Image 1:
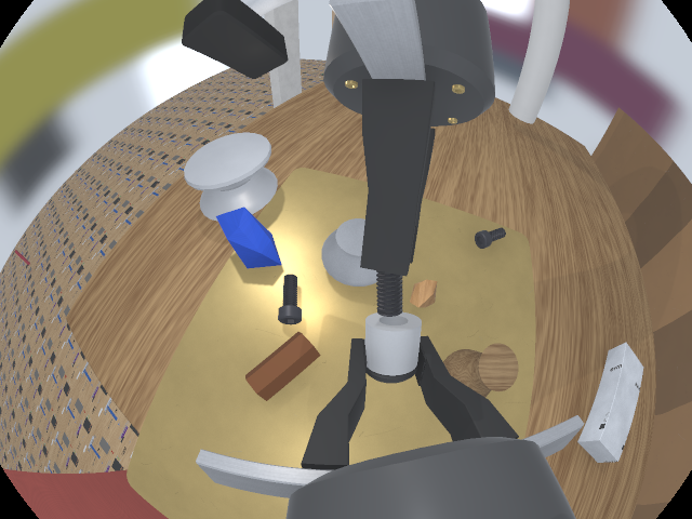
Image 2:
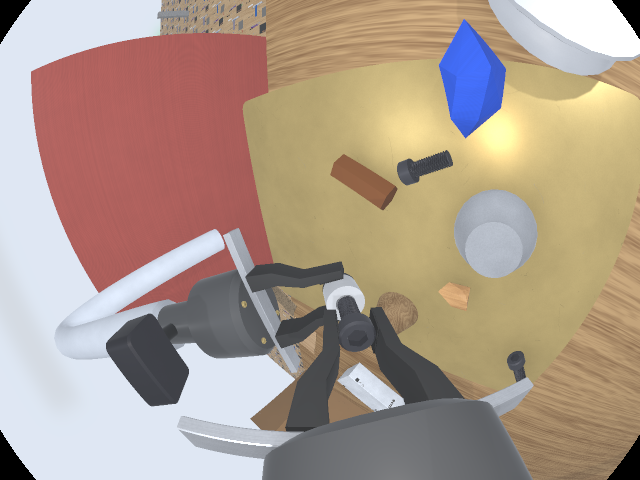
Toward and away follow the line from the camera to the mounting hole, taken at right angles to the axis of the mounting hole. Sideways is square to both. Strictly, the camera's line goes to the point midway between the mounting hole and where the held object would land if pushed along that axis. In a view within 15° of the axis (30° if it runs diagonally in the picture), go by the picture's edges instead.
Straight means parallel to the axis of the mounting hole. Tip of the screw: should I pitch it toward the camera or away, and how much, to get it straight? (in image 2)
Toward, 3°
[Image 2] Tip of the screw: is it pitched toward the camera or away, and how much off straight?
Away, 3°
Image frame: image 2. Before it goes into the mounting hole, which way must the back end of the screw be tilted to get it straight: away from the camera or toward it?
The back end must be tilted 3° away from the camera.
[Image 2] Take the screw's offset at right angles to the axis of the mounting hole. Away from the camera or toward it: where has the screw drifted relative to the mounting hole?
Toward it
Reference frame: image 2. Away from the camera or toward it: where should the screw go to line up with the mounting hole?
Away from it
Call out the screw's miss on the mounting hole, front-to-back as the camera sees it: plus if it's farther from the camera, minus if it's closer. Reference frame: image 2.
-1.9 mm
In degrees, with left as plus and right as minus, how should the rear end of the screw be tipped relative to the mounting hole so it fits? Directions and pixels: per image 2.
-2°
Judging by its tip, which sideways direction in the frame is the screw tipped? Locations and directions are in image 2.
Right
